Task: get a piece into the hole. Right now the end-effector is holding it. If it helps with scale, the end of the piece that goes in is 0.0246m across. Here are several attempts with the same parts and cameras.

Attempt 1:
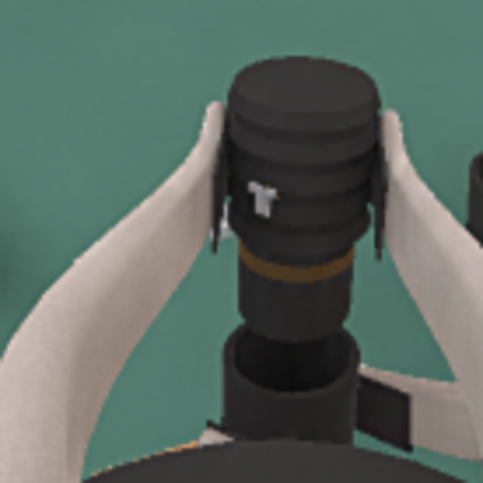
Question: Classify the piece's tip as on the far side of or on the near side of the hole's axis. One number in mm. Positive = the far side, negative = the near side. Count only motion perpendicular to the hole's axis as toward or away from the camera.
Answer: 0.0
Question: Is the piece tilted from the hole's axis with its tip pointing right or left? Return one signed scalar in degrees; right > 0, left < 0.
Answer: 0
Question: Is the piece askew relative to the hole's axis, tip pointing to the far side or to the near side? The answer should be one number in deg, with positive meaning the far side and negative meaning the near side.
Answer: 0
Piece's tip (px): x=294, y=308
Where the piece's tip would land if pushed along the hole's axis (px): x=291, y=352

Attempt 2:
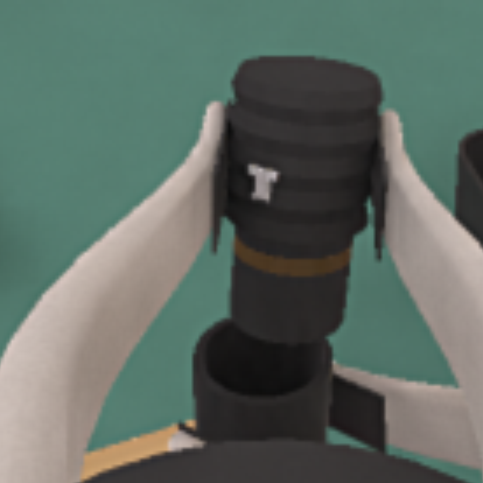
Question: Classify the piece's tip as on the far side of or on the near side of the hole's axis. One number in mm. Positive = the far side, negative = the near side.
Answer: -2.6
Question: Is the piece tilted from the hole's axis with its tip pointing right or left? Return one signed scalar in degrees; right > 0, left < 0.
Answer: -3
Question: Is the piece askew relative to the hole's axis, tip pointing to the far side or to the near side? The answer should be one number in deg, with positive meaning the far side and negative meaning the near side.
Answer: -11
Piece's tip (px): x=286, y=315
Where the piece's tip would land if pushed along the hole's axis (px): x=284, y=362

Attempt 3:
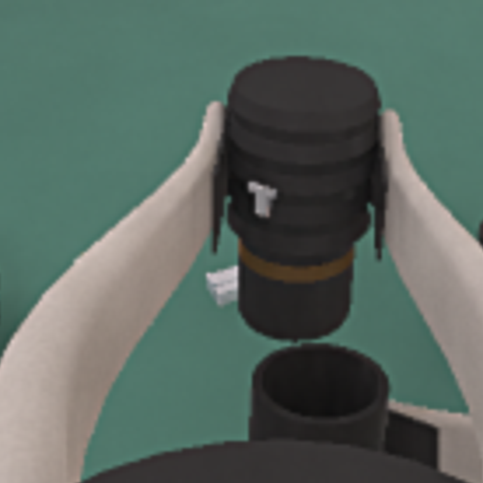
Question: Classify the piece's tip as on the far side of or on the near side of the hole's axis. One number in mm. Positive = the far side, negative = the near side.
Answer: +1.5
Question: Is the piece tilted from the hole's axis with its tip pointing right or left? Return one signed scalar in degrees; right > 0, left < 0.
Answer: +1
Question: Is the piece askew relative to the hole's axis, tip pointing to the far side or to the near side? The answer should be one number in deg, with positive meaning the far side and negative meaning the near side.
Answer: +6
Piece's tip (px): x=294, y=308
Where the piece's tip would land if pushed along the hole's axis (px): x=289, y=374

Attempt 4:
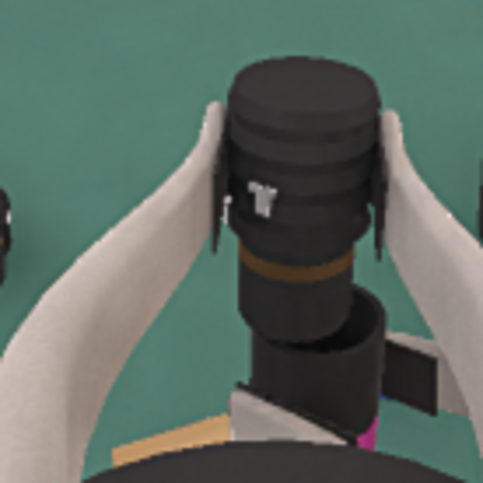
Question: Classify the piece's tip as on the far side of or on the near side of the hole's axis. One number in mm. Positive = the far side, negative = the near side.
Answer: -5.7
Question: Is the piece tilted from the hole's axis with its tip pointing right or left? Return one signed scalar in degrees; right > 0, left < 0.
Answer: 0
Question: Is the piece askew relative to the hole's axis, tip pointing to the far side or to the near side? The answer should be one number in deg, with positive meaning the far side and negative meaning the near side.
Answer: 0
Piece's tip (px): x=294, y=308
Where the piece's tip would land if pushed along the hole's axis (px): x=293, y=329

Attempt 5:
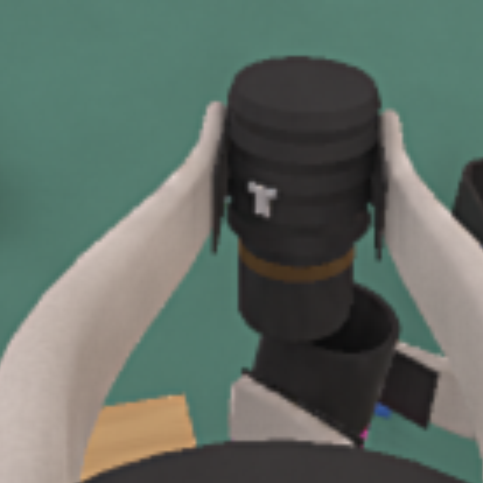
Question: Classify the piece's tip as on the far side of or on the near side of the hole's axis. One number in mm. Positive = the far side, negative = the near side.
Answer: -8.8
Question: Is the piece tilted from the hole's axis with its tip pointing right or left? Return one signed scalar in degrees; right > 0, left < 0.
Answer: +10
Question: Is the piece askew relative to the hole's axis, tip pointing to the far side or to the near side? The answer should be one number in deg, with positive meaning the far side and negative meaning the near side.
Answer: +1
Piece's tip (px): x=294, y=308
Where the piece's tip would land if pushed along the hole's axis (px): x=289, y=325
